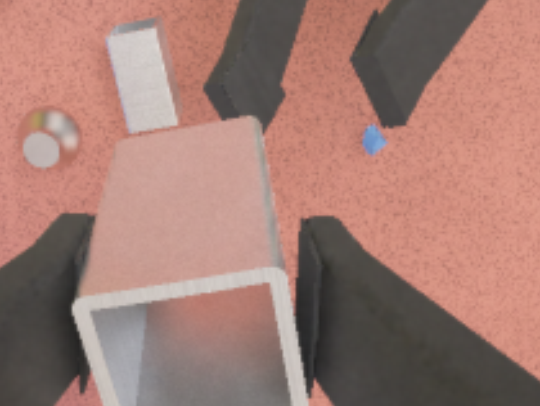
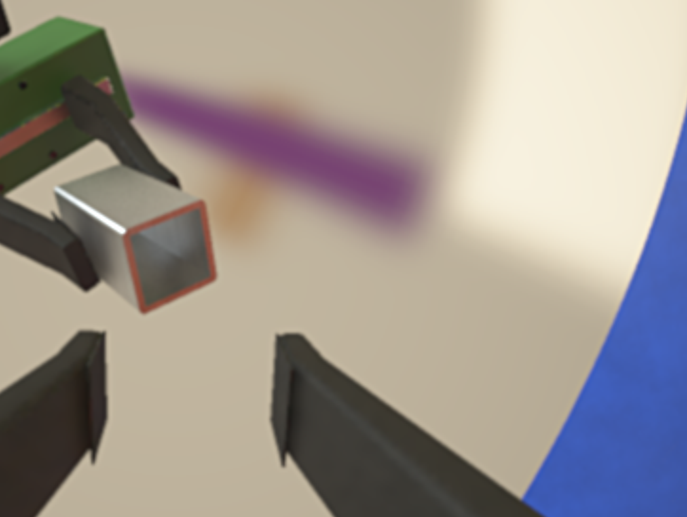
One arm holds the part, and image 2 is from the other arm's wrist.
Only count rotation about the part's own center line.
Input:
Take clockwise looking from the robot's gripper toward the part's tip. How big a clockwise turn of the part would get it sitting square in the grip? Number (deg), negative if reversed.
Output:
12
